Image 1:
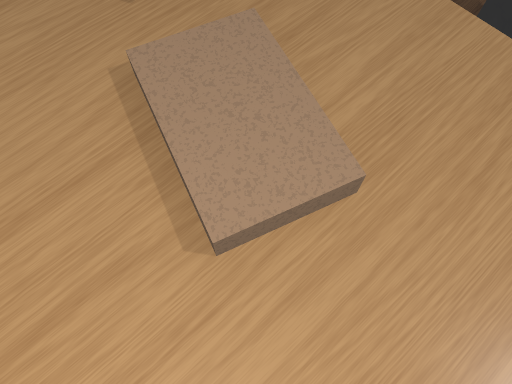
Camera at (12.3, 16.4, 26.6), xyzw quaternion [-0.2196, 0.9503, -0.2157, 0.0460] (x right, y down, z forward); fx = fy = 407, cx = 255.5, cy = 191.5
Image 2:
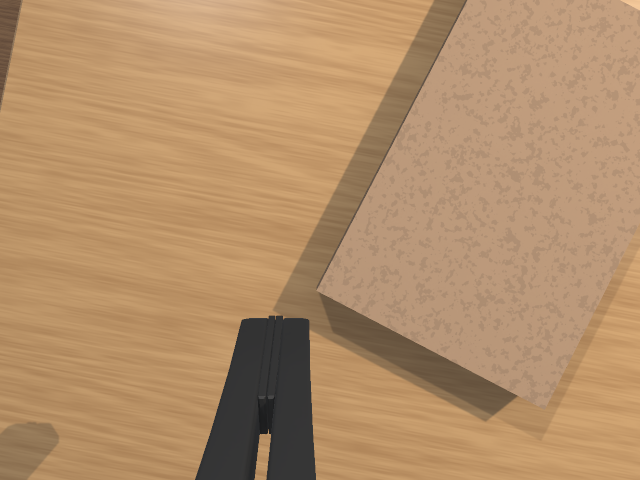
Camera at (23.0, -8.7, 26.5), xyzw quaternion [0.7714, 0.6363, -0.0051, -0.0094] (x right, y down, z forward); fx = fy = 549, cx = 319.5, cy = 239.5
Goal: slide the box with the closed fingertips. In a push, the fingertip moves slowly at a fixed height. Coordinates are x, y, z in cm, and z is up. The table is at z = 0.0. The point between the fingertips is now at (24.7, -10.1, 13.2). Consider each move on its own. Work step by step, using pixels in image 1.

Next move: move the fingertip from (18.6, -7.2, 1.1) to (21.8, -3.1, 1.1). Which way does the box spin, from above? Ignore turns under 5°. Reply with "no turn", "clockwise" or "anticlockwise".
Center of mass: (237, 118)
Path: (310, 62) to (253, 83)
Looking along the push, its line passes 2.7 cm right of the center of mass.
Pushing on the right turns it counterclockwise.
Answer: anticlockwise

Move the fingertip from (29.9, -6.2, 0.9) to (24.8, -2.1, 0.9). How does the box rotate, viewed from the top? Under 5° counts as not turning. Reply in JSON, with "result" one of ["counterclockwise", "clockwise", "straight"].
Center of mass: (237, 118)
Path: (185, 28) to (214, 80)
The line of the push goes through the center of mass.
That leaves almost no lever to turn it.
Answer: {"result": "straight"}

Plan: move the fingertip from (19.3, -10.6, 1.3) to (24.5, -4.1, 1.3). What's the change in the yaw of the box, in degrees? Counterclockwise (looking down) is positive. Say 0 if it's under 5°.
Center of mass: (237, 118)
Path: (317, 30) to (228, 61)
Looking along the push, its line passes 5.4 cm right of the center of mass.
Pushing on the right turns it counterclockwise.
Answer: 21

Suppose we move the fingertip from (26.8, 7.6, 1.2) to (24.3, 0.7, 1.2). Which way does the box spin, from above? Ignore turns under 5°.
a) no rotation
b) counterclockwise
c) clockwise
Center of mass: (237, 118)
Path: (124, 164) to (202, 106)
Looking along the push, its line passes 2.8 cm left of the center of mass.
Pushing on the left turns it clockwise.
Answer: c

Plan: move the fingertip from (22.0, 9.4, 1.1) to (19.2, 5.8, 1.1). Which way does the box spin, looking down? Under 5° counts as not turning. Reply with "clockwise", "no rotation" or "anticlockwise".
Center of mass: (237, 118)
Path: (169, 213) to (231, 187)
Looking along the push, its line passes 4.9 cm right of the center of mass.
Pushing on the right turns it counterclockwise.
Answer: anticlockwise
